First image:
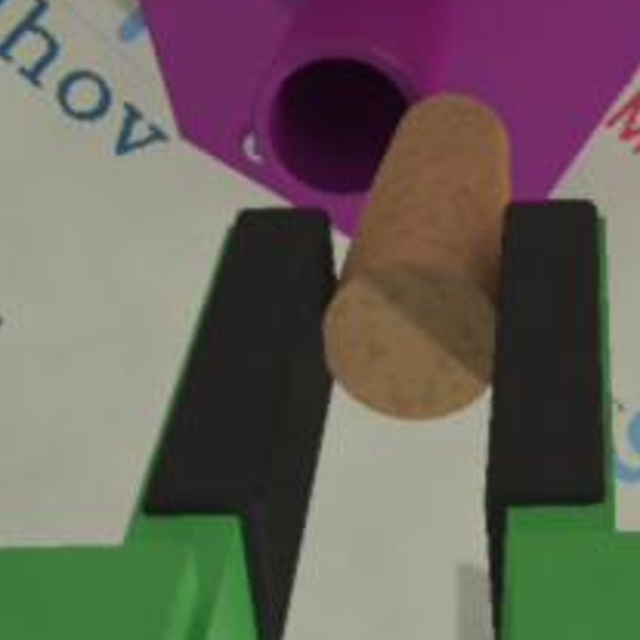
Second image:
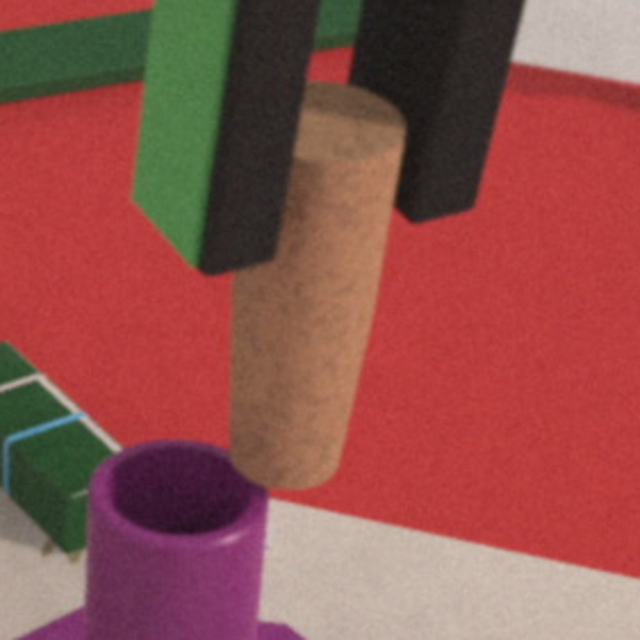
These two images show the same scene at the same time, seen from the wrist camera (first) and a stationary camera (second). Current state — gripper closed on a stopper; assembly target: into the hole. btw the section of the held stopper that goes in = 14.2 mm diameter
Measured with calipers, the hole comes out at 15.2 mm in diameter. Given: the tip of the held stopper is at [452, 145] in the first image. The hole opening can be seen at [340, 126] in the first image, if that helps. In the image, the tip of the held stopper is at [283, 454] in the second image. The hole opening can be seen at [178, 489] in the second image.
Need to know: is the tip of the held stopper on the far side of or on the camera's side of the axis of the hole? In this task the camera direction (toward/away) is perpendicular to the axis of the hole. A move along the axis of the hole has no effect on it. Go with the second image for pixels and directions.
far side

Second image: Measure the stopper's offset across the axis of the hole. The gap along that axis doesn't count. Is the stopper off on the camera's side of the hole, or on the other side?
the other side

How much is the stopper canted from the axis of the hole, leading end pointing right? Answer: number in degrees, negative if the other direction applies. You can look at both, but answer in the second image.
-1

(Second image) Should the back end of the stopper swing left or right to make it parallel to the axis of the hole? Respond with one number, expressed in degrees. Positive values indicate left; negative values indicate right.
1

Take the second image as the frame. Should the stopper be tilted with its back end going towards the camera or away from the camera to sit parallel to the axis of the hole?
away

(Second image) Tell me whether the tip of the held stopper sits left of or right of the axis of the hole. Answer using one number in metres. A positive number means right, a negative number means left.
0.0106

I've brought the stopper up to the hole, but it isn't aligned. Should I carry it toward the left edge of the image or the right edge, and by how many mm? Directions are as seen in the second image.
The left edge, 10.6 mm
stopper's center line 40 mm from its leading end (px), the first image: [412, 342]
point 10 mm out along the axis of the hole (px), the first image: [328, 161]
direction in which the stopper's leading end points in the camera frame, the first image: [0.01, -0.41, 0.91]
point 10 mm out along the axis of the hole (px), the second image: [183, 410]
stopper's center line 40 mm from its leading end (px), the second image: [324, 120]
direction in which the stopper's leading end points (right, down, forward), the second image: [-0.06, 0.80, 0.59]
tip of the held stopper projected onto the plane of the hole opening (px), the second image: [282, 468]
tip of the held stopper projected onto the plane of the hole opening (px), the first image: [453, 139]
